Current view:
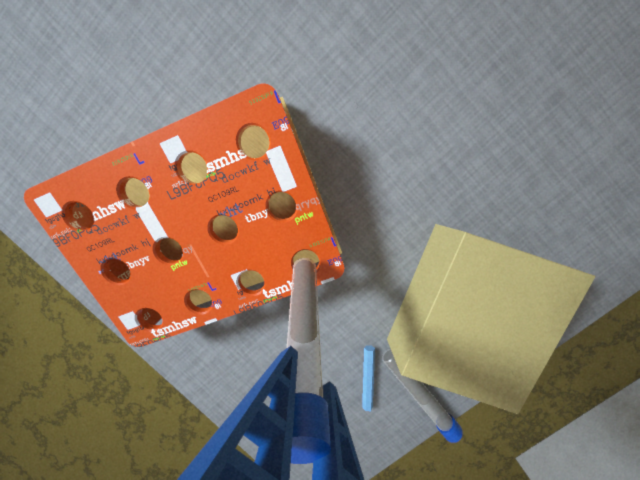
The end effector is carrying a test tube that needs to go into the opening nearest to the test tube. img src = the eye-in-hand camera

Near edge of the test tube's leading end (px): (305, 257)
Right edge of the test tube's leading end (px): (314, 267)
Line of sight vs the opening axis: 23°
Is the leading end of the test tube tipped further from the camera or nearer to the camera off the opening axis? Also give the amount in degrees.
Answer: Nearer, 11°
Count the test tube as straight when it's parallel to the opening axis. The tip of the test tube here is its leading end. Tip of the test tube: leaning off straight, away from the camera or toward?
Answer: Toward
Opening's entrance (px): (306, 263)
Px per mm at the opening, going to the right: 1.5
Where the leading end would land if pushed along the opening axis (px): (305, 261)
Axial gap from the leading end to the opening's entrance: 7.4 mm
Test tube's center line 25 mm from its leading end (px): (304, 293)
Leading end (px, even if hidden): (304, 266)
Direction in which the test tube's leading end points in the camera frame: [-0.03, -0.47, 0.88]
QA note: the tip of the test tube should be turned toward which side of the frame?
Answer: Right
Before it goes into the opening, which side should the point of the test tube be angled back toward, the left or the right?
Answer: It should be angled back toward the right.
